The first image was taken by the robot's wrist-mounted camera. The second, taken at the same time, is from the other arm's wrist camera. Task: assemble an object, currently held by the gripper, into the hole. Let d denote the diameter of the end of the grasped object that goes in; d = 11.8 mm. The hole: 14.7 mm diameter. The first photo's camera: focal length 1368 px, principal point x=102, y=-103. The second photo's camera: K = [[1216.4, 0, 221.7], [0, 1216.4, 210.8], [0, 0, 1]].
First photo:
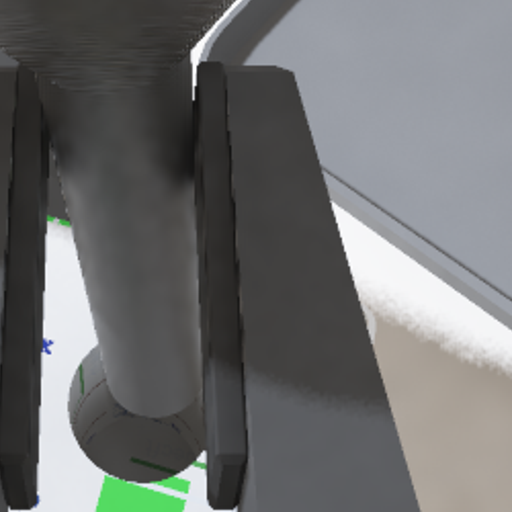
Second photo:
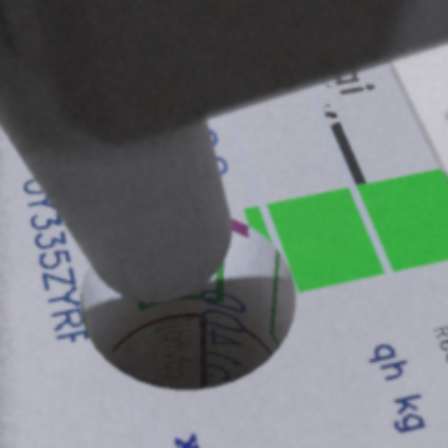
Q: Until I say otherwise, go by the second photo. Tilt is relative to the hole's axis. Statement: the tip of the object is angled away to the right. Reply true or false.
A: true
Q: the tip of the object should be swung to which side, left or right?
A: left
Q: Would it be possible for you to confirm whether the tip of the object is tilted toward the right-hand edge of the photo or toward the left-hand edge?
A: It is tilted toward the right-hand edge.
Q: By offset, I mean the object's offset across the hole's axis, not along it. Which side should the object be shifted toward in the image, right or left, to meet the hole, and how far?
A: Right, 2 mm
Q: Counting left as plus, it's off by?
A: 2 mm
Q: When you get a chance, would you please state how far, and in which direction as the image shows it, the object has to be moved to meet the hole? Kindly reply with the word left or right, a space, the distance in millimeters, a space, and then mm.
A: right 2 mm
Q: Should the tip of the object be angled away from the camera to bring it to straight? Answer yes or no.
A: no
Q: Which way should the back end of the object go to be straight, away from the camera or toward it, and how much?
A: Away from the camera, 11 degrees.
